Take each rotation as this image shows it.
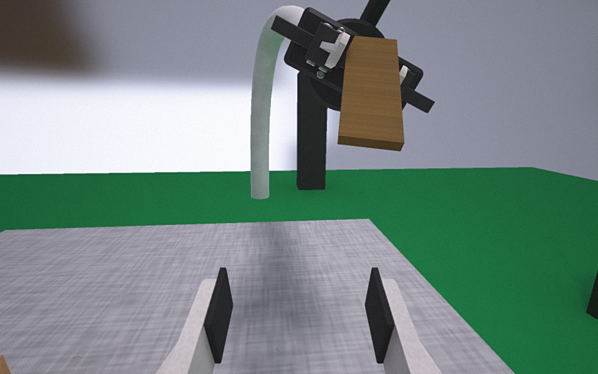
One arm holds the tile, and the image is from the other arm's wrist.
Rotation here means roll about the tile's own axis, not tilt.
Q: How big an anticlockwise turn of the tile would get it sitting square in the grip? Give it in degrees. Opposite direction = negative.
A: -19.6
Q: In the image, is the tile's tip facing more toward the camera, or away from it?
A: toward
